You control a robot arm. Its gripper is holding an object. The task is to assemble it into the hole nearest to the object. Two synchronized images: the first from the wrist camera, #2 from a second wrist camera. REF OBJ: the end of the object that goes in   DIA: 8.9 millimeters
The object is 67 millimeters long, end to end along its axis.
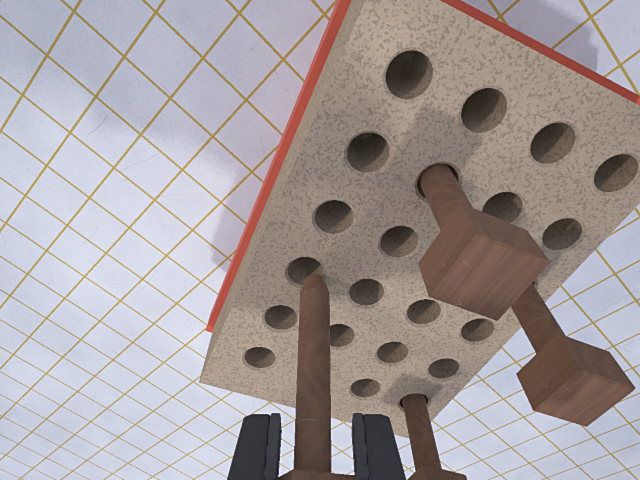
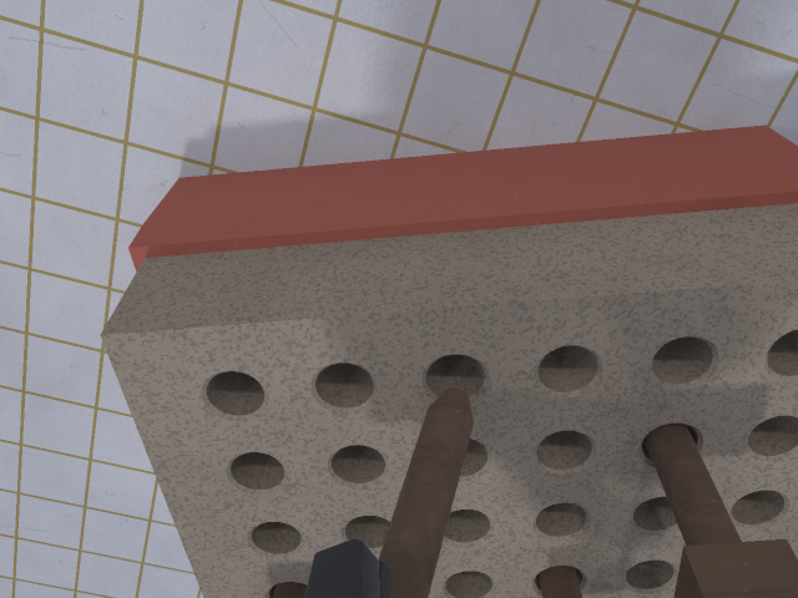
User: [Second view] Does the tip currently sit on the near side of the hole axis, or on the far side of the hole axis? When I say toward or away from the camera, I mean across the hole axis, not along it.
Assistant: Far side

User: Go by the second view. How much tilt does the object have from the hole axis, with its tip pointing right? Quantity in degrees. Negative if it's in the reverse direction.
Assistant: 17

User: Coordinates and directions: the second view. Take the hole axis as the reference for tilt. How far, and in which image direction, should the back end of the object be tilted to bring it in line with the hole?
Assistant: 17° to the right

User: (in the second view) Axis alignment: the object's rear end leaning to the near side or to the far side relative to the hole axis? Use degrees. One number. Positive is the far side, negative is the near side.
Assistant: 6

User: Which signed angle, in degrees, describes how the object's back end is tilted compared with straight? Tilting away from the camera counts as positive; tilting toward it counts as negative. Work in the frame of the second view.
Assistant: +6°
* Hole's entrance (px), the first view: x=305, y=273
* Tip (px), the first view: x=315, y=278
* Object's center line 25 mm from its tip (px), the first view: x=314, y=355
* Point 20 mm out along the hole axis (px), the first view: x=303, y=318
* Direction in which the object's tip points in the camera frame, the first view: [0.01, -0.78, 0.62]
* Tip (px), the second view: x=456, y=396
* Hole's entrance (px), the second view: x=455, y=380
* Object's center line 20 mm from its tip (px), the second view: x=430, y=483
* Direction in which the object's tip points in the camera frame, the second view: [0.27, -0.64, 0.71]
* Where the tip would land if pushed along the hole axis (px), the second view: x=455, y=393
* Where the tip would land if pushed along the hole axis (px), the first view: x=315, y=276

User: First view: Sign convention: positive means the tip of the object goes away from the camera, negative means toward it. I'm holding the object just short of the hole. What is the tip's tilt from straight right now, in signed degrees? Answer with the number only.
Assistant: -18

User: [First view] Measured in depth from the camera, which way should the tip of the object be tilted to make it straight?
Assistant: Away from the camera
